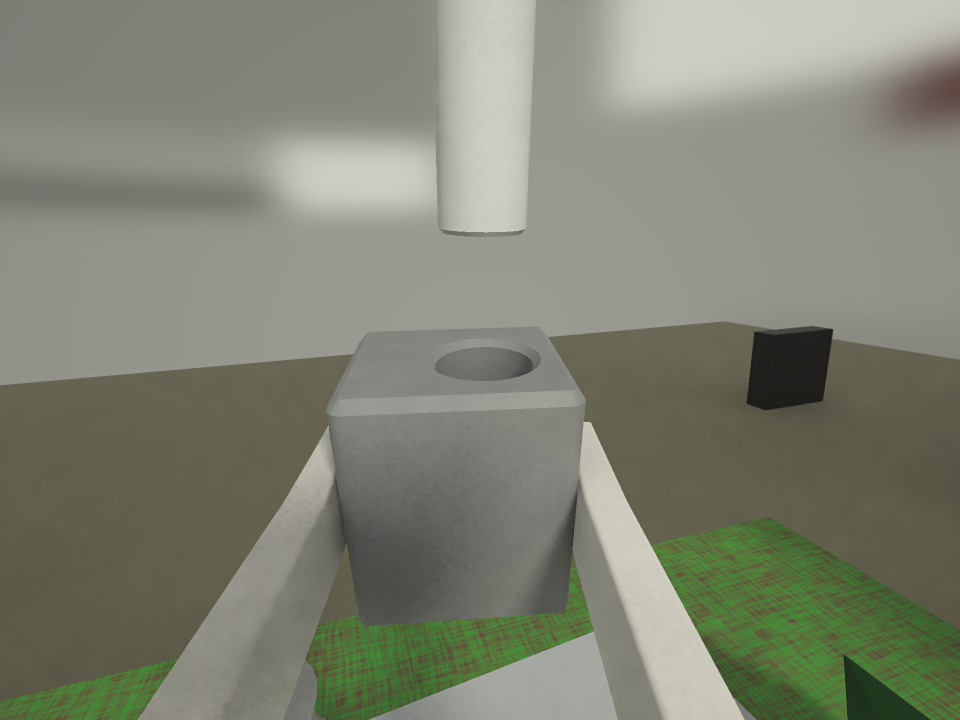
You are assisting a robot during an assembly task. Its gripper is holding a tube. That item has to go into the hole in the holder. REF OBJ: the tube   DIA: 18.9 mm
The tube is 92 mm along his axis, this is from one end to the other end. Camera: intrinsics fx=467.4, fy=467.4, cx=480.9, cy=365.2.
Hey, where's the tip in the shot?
[481, 232]
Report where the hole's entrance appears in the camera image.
[484, 357]
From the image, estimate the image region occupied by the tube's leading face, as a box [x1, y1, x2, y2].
[442, 228, 521, 236]
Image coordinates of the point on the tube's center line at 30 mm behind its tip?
[483, 70]
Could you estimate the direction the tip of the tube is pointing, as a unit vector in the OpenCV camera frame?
[-0.01, 0.93, 0.37]
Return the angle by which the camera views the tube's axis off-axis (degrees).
84.0°
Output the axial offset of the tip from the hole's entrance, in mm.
25 mm
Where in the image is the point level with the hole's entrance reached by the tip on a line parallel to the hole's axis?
[482, 340]
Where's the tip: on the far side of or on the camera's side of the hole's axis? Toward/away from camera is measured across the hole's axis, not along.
far side
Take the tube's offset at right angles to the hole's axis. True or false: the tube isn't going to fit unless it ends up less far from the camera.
True
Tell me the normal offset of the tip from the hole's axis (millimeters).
11 mm
